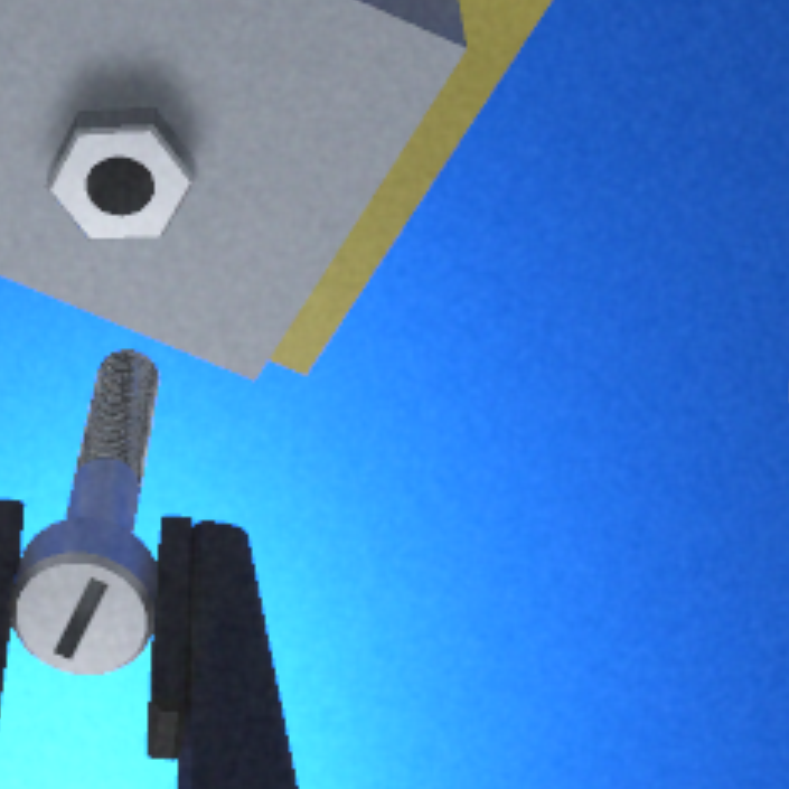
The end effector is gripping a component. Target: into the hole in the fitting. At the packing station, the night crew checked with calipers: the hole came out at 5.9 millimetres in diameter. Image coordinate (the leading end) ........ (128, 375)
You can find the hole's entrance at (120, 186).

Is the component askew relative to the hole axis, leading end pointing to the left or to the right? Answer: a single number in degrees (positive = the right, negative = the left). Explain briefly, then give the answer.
Leading end at (128, 375)
30 mm back along its center line: (87, 583)
If it were straight, that would be at (107, 636)
The difference has a component of 24.6 px to the left
At about 14.98 px/mm, that's 24.6 / 14.98 = 1.6 mm
Its tail end leans asin(1.6 / 30) = 3° that way, so its leading end points to the right
=> 3

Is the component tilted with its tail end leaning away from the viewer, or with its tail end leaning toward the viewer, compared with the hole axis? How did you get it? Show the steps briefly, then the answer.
Leading end at (128, 375)
30 mm back along its center line: (87, 583)
If it were straight, that would be at (107, 636)
The difference has a component of 47.4 px toward the viewer
At about 11.2 px/mm, that's 47.4 / 11.2 = 4.2 mm
Its tail end leans asin(4.2 / 30) = 8° that way, so its leading end points away from the viewer
=> Toward

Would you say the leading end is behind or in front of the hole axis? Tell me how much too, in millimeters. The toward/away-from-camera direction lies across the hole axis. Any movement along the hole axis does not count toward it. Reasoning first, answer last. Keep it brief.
Leading end at (128, 375), hole at (120, 186)
Gap along the axis ≈ 21.8 mm
Pushed straight in, it lands at (140, 228)
Its miss has a component of 40.7 px away from the viewer
Scale that way ≈ 9.9 px/mm
Offset = 40.7 / 9.9 = 4.1 mm
=> 4.1 mm behind
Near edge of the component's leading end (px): (131, 348)
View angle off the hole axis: 31°
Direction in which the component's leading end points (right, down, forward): [0.16, -0.43, 0.89]
